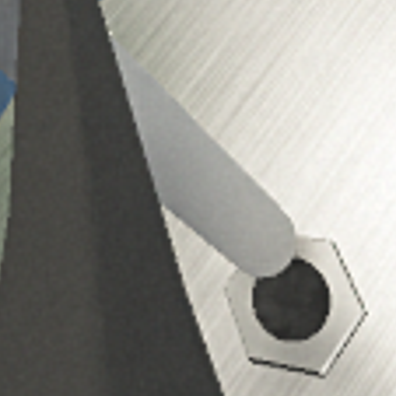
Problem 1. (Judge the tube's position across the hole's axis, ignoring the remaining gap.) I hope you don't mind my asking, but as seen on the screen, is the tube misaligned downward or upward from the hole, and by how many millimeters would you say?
Upward, 7.8 mm

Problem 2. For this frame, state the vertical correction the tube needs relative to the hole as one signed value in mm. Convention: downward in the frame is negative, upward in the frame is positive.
-7.8 mm

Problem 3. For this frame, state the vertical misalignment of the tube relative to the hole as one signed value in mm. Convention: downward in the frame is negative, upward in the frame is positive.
+7.8 mm

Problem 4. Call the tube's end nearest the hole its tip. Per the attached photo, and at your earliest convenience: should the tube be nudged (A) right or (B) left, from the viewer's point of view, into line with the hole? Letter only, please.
A

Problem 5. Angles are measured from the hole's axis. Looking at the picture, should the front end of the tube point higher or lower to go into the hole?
lower

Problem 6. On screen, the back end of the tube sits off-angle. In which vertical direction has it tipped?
Down
